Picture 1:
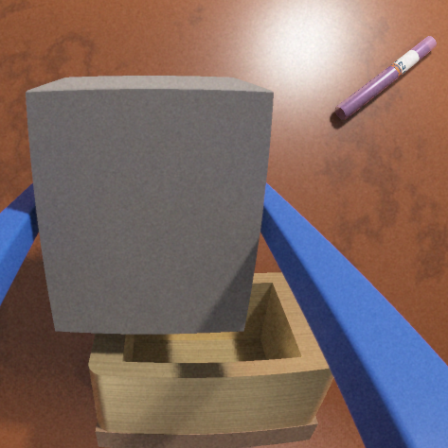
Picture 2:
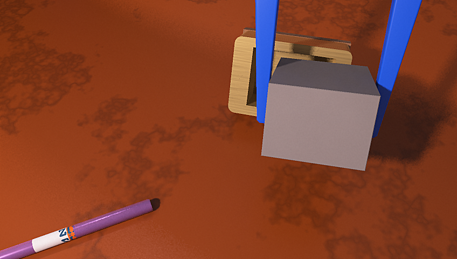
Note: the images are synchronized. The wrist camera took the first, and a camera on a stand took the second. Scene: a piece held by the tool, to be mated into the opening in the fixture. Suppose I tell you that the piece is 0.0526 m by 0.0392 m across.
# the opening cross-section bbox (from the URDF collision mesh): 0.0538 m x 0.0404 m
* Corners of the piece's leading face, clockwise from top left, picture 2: [281, 57], [367, 66], [356, 126], [274, 115]
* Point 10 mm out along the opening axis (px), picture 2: [288, 86]
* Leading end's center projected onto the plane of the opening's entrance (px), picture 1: [149, 317]
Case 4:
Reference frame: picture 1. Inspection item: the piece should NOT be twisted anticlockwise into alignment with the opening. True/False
True
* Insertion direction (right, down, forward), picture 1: [0.00, 0.94, 0.35]
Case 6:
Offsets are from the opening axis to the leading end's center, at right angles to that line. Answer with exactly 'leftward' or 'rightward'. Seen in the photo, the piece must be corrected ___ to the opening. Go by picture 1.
rightward
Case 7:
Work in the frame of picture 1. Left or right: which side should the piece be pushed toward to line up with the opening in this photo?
right
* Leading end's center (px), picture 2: [318, 92]
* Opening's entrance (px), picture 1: [208, 318]
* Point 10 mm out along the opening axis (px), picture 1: [211, 295]
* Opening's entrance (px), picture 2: [289, 83]
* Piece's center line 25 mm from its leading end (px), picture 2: [318, 103]
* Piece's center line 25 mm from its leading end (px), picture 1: [149, 222]
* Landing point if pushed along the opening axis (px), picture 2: [319, 87]
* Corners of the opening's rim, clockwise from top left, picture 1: [132, 283], [272, 282], [302, 357], [122, 361]
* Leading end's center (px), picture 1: [149, 293]
